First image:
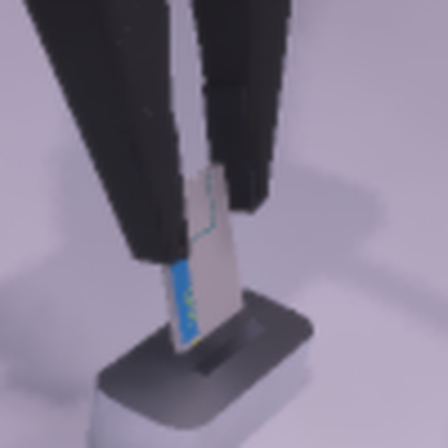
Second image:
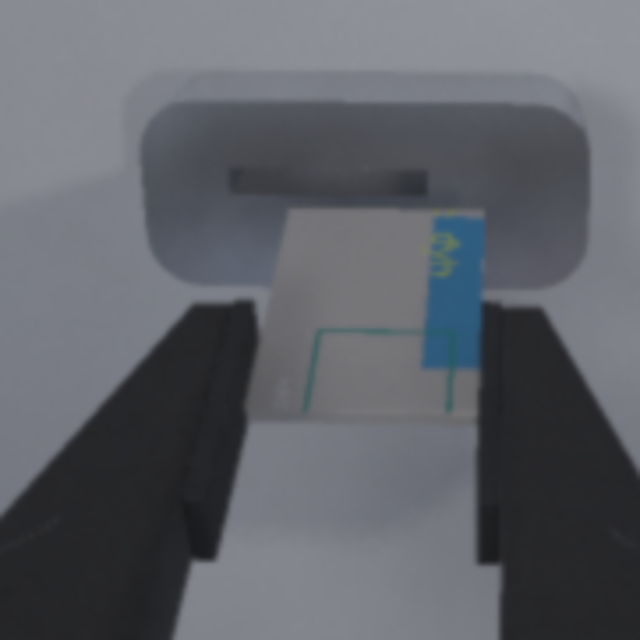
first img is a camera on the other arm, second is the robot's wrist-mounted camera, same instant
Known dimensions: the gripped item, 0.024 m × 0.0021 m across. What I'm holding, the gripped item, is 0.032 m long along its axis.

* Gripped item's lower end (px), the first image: (210, 329)
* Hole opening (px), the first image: (229, 347)
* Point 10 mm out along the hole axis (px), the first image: (238, 308)
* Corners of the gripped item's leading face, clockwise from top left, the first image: (175, 352), (235, 307), (243, 307), (183, 353)
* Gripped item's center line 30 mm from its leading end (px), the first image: (188, 190)
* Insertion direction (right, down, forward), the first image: [-0.06, 0.77, 0.64]
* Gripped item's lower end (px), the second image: (387, 214)
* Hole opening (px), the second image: (327, 182)
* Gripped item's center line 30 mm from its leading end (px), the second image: (363, 403)
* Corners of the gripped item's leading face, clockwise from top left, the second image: (289, 207), (485, 209), (485, 222), (291, 219)
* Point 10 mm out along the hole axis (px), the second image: (316, 209)
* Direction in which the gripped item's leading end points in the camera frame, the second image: [0.02, -0.62, 0.78]
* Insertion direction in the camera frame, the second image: [0.01, -0.31, 0.95]
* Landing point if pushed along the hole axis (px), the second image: (393, 192)
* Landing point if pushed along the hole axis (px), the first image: (203, 361)

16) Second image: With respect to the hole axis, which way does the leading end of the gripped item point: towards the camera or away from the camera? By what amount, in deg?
Towards, 19°

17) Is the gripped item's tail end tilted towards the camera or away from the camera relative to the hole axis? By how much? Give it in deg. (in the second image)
Away, 19°

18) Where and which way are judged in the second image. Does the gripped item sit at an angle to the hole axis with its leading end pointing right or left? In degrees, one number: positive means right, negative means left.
-6

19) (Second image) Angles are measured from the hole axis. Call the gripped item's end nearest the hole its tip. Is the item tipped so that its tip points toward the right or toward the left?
Its tip points toward the left.

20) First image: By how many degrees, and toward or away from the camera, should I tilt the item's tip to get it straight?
9 degrees, away from the camera.

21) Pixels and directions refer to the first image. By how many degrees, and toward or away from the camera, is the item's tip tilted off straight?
9 degrees, toward the camera.
